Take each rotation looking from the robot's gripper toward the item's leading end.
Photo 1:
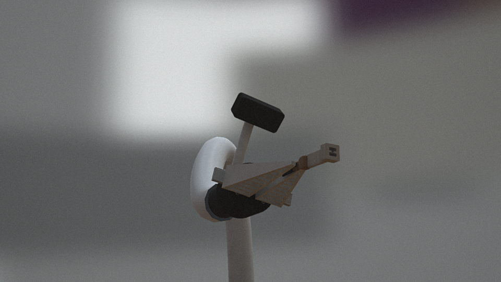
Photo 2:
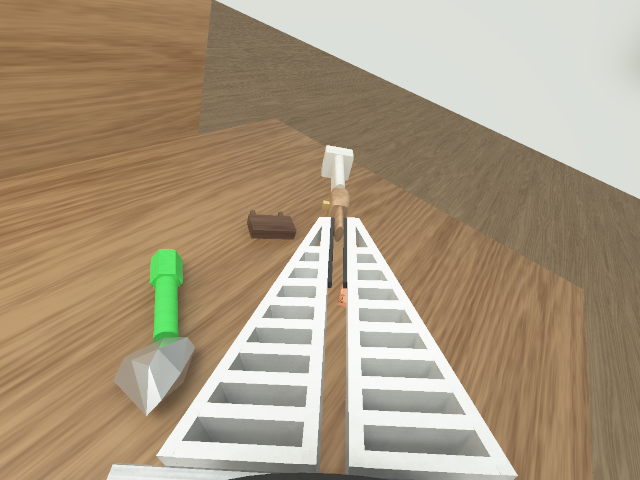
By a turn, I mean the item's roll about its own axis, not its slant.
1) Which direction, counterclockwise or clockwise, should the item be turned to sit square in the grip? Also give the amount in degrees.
Counterclockwise, 11 degrees
